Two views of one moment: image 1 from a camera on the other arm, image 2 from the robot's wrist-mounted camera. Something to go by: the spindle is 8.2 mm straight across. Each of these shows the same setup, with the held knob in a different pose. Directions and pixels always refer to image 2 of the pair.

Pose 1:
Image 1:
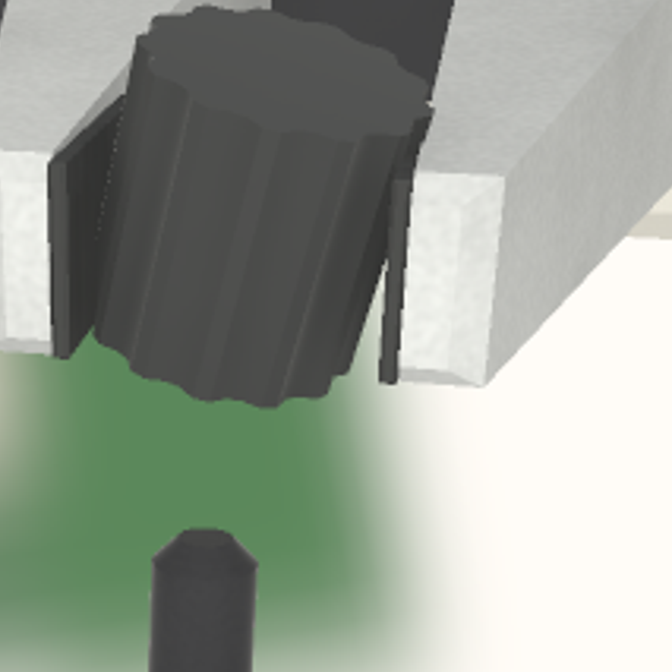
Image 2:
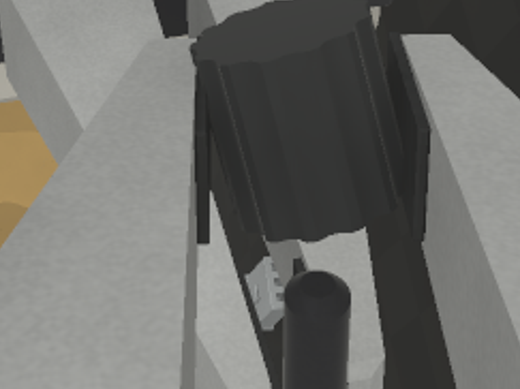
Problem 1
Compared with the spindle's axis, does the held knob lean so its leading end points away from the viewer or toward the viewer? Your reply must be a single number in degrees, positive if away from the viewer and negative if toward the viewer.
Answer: -15
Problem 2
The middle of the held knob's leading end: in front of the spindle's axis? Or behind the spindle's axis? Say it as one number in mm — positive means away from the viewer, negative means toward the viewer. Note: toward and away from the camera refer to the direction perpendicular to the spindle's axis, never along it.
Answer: -2
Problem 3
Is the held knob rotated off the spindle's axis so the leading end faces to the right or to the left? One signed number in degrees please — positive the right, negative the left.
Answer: +15
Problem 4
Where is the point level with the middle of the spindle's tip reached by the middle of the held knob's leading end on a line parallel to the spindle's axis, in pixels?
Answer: [319, 295]

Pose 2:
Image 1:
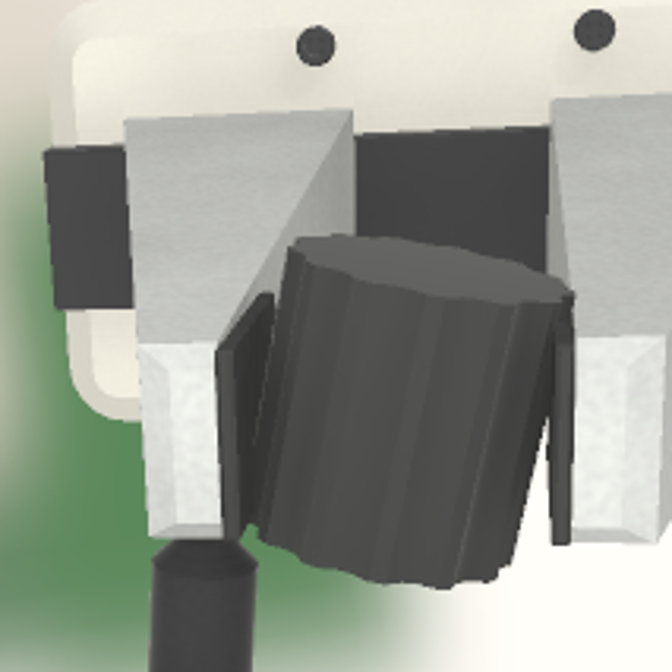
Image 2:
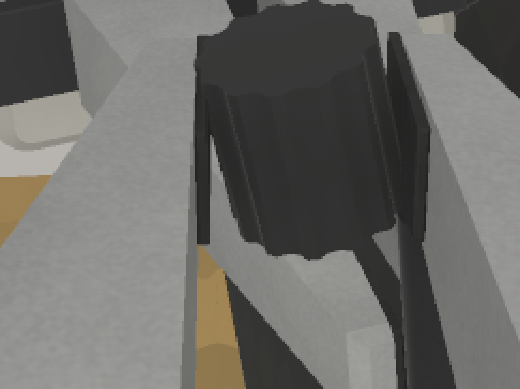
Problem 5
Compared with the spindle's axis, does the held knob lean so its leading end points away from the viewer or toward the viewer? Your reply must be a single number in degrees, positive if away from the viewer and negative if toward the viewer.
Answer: +1
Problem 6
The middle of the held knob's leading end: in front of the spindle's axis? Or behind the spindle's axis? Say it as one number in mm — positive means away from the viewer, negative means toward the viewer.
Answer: -2
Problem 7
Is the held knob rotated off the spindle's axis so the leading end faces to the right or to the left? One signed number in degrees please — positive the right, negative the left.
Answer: +6
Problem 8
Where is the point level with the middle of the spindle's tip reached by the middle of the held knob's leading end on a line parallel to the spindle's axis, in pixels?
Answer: [321, 209]

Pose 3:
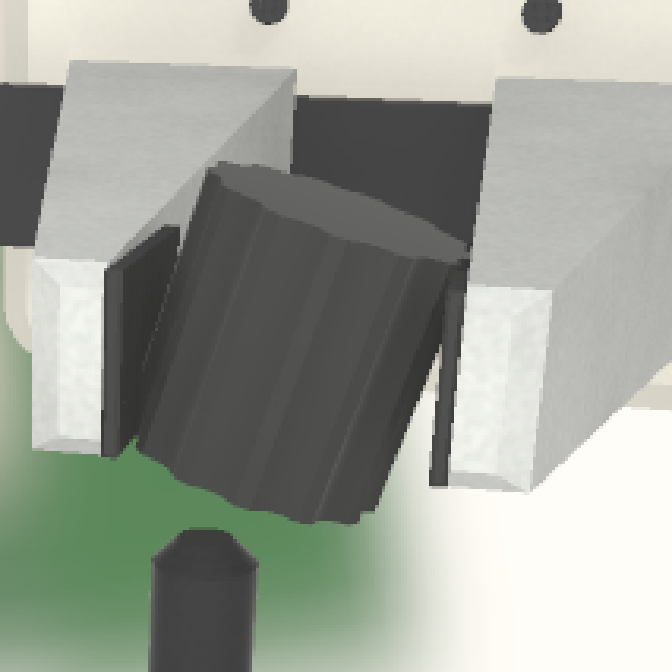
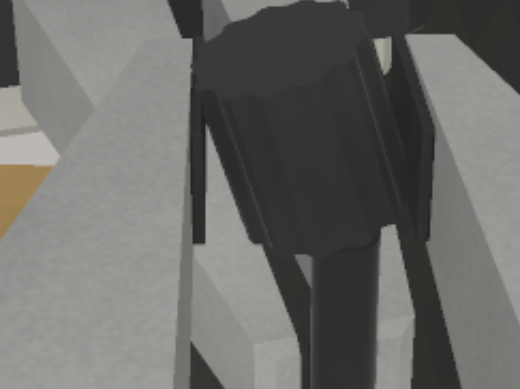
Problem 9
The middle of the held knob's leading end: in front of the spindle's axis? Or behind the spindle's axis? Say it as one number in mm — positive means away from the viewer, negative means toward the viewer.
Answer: -4
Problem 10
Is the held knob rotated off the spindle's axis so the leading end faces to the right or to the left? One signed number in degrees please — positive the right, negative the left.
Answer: +16
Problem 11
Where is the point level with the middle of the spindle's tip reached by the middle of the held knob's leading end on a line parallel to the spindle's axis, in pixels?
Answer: [326, 235]

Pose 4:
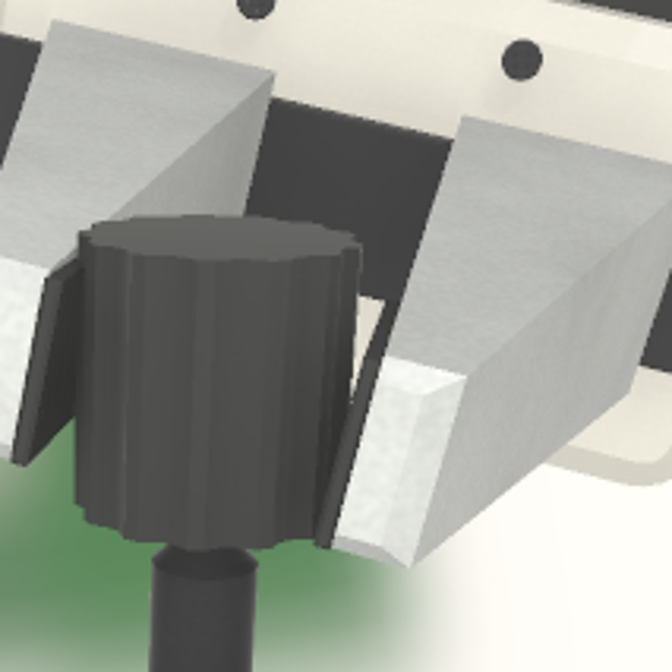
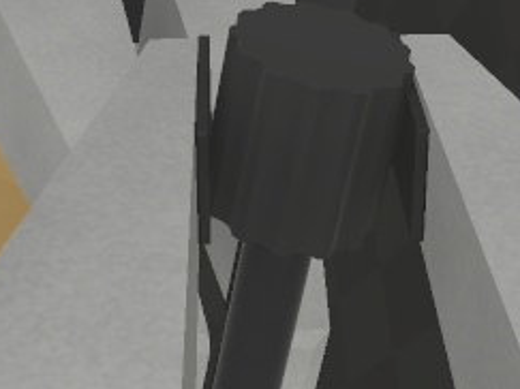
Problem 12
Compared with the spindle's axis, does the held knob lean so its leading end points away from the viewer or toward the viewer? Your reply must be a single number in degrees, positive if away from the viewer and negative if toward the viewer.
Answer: 0
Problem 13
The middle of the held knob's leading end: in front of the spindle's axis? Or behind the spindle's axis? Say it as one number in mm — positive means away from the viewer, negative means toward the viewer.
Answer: 0
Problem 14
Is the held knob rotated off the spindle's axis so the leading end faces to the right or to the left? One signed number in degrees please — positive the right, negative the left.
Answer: 0
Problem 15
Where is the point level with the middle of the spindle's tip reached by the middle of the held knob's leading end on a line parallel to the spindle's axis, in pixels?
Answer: [283, 219]

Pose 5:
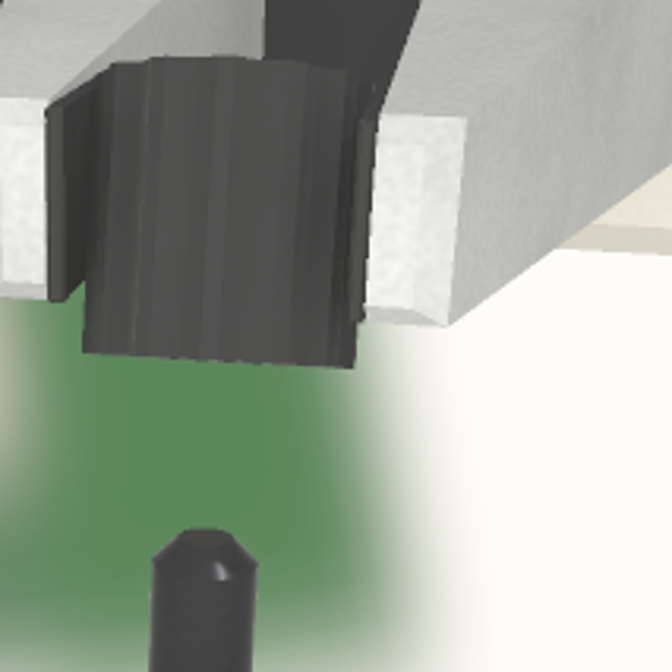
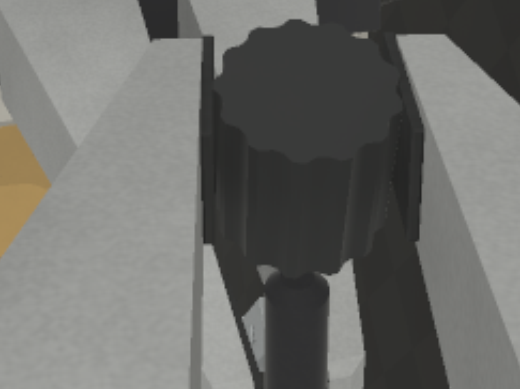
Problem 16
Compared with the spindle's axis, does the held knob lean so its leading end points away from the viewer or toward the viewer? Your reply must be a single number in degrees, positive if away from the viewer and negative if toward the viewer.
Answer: +14
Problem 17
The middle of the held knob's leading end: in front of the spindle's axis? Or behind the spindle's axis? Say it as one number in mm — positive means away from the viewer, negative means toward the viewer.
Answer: -2
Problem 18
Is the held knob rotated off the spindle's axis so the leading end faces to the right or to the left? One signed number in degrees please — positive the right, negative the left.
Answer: -2
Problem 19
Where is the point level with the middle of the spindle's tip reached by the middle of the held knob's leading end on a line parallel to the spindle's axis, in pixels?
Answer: [298, 287]
